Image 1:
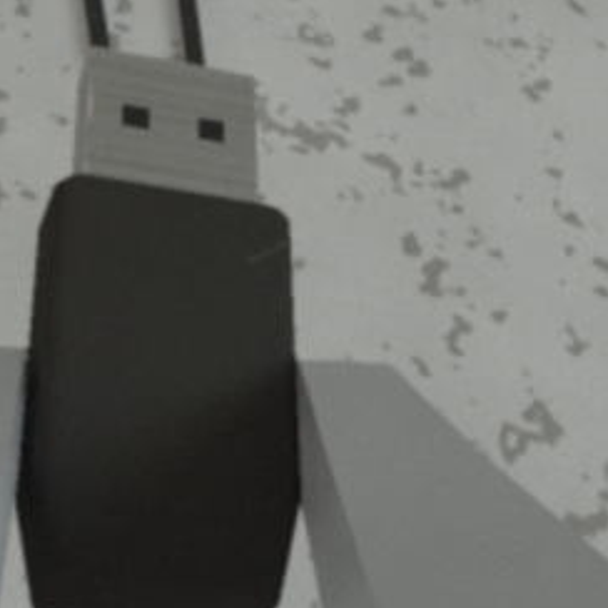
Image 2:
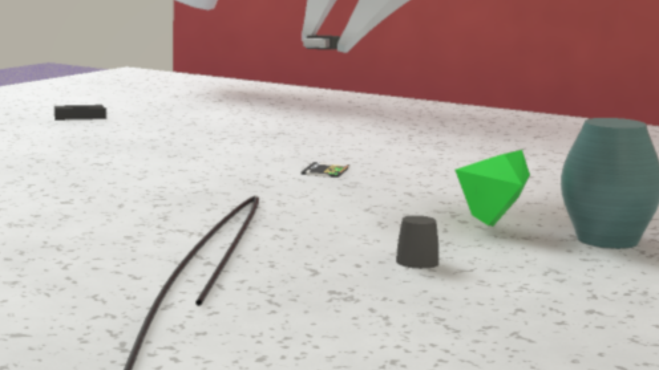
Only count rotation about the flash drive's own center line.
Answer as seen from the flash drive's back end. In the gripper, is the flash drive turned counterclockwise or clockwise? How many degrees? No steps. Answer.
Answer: 12 degrees clockwise

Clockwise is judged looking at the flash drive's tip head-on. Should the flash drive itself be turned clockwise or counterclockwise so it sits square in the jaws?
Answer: Clockwise

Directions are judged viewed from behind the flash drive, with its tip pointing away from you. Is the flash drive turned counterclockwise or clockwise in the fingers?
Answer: Clockwise

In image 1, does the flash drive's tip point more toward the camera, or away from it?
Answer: Away
